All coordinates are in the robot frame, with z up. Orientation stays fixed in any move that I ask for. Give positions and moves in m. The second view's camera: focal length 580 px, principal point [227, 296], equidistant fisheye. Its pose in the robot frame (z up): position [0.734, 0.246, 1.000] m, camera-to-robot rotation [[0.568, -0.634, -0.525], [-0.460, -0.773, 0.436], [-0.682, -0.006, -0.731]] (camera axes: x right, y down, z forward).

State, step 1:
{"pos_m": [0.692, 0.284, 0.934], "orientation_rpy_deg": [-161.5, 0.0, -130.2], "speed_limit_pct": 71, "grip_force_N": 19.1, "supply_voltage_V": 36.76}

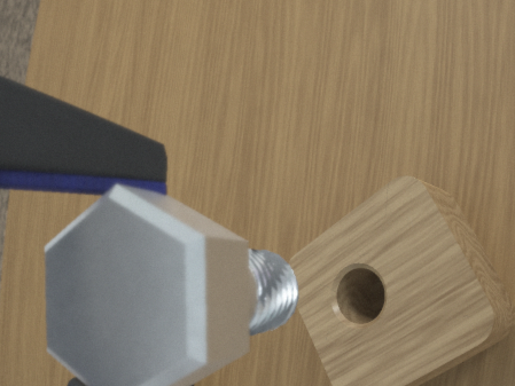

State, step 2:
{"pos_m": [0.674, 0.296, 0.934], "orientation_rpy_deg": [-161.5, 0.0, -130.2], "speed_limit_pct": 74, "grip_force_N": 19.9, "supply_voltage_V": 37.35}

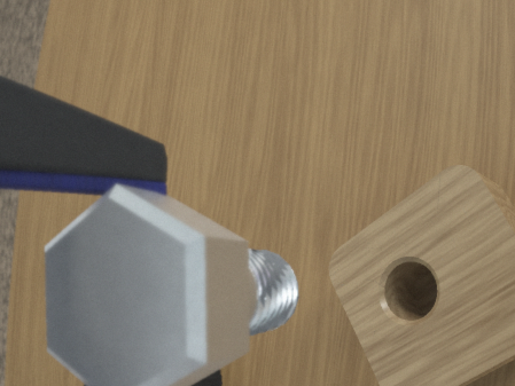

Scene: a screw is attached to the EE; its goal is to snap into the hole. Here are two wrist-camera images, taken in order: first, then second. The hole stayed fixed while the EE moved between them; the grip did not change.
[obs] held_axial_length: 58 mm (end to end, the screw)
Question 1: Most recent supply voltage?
37.35 V

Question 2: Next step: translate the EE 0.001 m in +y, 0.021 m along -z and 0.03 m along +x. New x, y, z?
[0.704, 0.297, 0.913]

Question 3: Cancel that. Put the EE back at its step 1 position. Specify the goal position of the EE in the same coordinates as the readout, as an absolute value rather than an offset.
[0.692, 0.284, 0.934]
